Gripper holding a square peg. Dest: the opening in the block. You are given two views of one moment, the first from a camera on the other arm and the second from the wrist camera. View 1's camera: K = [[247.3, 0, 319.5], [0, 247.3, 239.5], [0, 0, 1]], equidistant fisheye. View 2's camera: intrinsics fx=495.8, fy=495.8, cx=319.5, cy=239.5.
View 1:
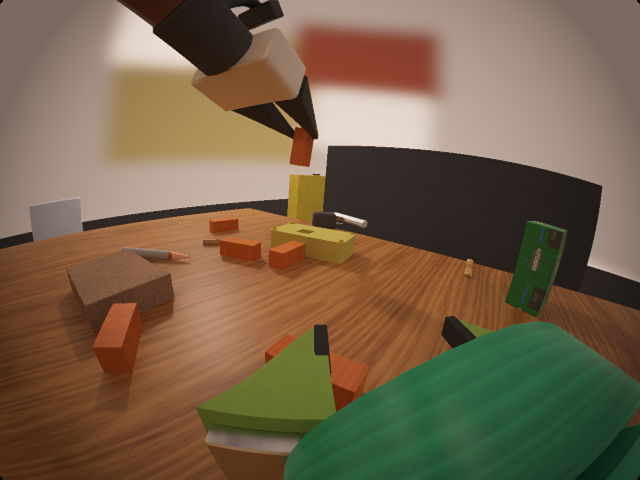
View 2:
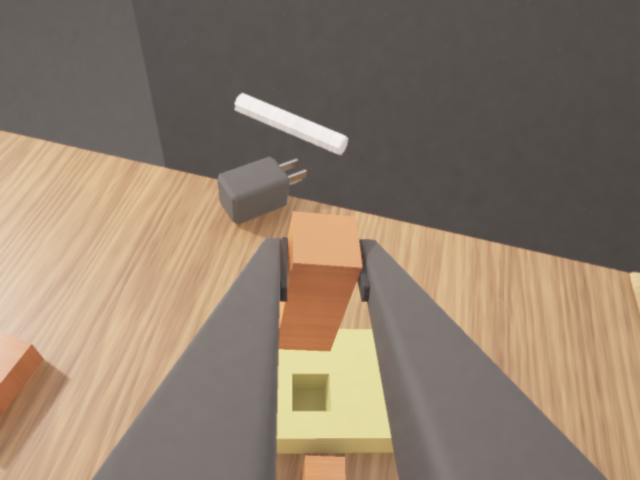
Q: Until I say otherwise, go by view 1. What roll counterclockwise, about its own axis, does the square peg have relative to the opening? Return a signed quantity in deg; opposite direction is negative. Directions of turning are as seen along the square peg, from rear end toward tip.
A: 0

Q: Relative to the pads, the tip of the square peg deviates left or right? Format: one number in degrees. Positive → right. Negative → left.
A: -6

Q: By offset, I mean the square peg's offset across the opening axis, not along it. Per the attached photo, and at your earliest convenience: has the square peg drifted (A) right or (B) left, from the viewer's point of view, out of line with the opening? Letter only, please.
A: B

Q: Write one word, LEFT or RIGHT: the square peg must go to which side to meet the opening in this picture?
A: RIGHT

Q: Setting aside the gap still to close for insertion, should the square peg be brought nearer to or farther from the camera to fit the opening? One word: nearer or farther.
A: farther

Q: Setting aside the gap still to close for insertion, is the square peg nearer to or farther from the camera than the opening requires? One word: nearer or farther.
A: nearer

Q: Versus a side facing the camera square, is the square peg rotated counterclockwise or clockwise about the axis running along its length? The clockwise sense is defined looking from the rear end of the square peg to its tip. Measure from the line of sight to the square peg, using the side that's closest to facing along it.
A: clockwise

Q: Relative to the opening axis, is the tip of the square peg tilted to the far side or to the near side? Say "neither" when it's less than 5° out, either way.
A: neither
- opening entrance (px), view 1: (305, 231)
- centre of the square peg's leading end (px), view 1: (299, 165)
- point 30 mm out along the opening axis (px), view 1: (306, 209)
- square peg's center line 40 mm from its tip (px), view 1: (304, 135)
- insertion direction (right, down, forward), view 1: [-0.08, 0.96, 0.27]
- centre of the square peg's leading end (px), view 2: (302, 326)
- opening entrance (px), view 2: (311, 391)
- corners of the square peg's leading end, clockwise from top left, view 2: (276, 302), (327, 305), (330, 351), (275, 349)
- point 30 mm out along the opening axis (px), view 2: (316, 368)
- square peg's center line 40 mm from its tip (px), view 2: (320, 258)
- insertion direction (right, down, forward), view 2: [-0.10, 0.61, 0.78]
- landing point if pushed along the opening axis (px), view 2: (290, 409)
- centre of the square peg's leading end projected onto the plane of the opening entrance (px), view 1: (295, 231)

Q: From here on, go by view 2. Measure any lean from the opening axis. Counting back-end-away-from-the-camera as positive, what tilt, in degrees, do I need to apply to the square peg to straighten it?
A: -4 degrees

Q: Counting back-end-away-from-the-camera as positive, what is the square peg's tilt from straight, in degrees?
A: 4 degrees
